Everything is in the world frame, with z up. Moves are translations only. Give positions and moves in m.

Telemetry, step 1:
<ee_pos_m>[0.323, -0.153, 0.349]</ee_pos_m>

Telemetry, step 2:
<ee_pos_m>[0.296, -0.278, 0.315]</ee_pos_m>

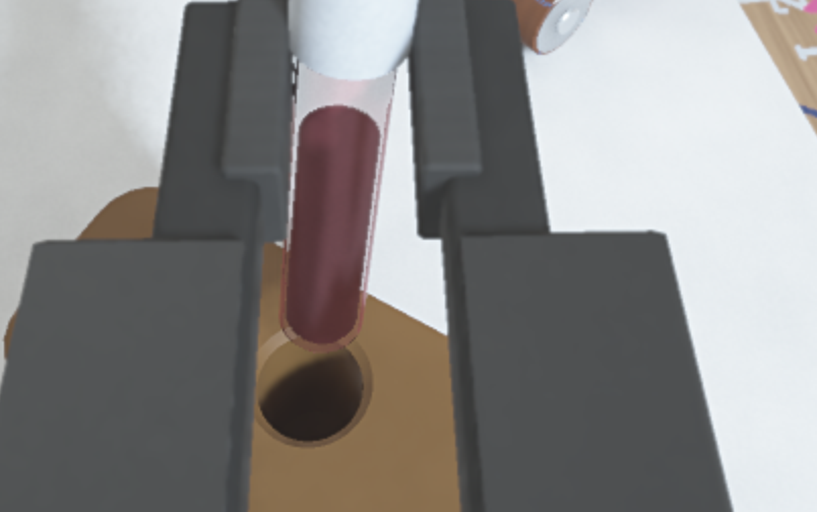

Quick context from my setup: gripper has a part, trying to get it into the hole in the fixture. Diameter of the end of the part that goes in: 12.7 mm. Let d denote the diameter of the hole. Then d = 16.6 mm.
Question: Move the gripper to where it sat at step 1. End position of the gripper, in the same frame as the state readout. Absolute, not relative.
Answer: [0.323, -0.153, 0.349]
